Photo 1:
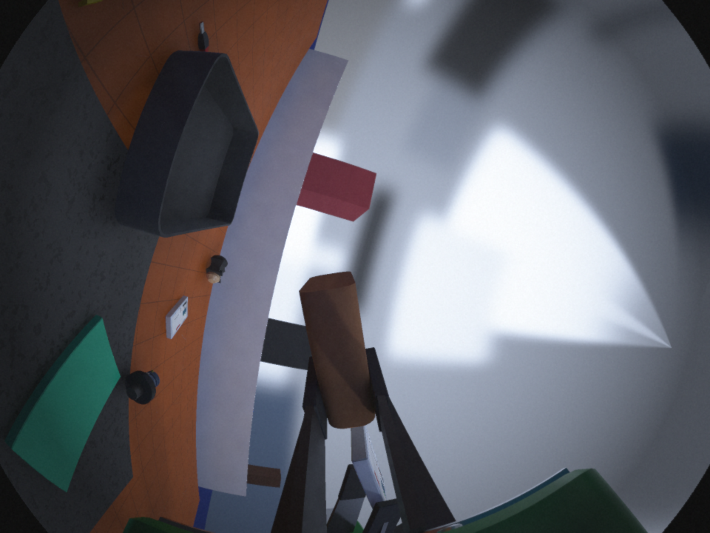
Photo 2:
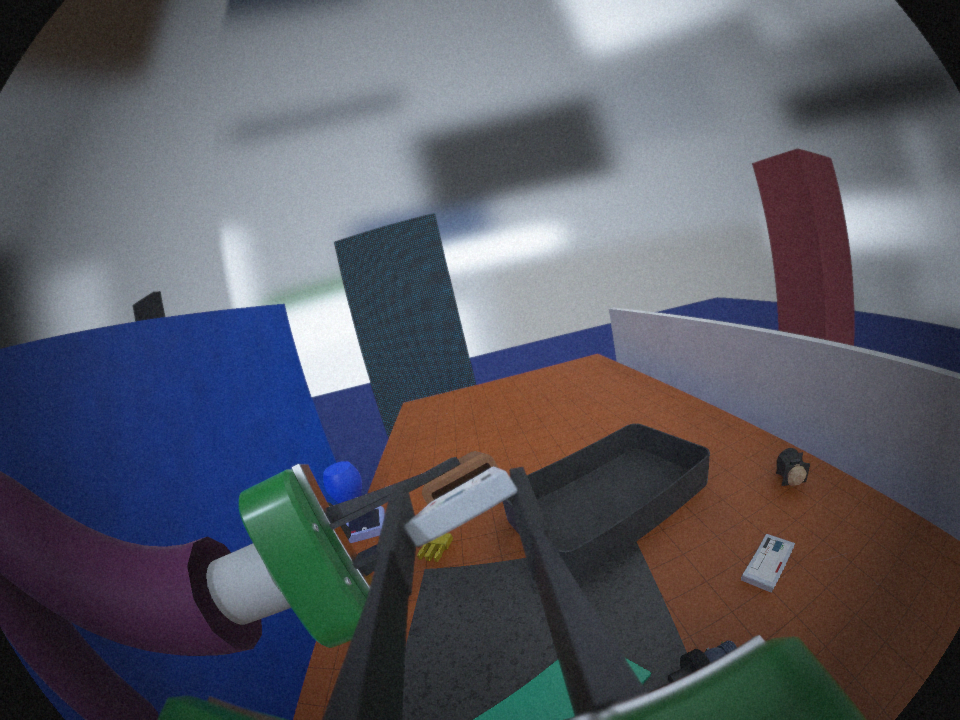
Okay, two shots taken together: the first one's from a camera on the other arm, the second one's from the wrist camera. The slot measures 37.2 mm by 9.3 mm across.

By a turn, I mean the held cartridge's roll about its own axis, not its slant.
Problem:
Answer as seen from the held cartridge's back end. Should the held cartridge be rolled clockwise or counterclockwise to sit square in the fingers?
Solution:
clockwise
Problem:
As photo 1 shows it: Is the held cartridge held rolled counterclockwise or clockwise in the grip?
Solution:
clockwise
